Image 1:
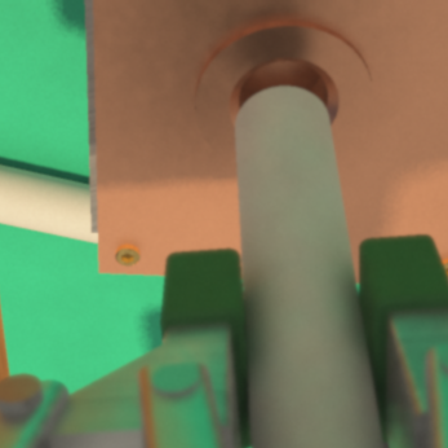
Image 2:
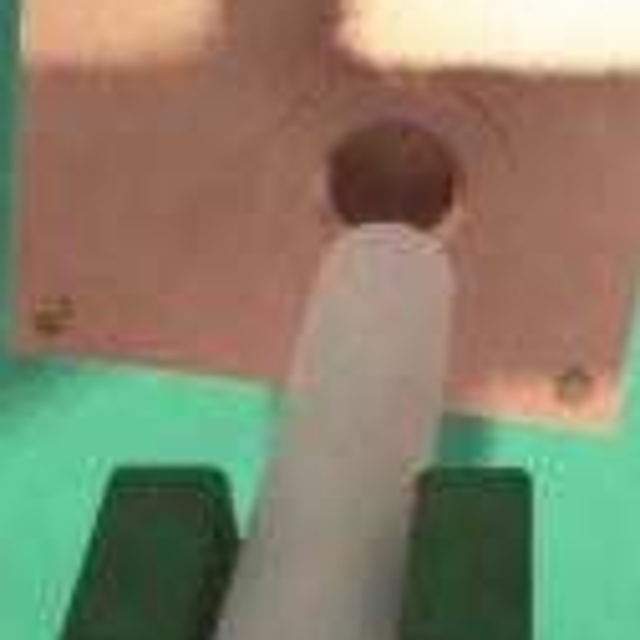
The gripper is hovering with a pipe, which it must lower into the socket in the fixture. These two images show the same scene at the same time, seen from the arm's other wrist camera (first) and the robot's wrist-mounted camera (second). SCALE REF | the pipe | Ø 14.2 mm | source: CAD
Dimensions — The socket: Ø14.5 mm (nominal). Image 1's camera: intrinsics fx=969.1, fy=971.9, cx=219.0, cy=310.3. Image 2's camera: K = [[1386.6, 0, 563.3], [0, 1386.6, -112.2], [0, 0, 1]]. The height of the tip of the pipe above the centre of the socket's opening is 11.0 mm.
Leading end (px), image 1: (282, 126)
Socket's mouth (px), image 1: (284, 105)
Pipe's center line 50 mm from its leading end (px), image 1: (310, 388)
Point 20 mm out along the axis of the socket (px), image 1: (293, 185)
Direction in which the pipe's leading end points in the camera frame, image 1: [-0.02, -0.73, 0.69]
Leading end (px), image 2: (386, 281)
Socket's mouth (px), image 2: (389, 192)
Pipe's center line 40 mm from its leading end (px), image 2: (326, 580)
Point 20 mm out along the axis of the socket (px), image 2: (365, 298)
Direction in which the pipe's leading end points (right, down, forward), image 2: [0.00, -0.31, 0.95]
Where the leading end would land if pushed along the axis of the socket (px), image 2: (398, 225)
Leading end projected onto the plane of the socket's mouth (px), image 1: (277, 84)

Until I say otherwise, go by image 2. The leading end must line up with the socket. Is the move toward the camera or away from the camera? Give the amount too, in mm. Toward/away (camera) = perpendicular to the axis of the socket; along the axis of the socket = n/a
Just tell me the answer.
Toward, 3.8 mm

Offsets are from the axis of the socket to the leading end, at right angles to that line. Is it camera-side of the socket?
No.

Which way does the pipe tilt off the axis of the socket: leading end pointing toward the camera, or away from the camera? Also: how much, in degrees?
0°

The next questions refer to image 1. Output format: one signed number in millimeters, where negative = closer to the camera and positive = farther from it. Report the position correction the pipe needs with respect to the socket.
4.1
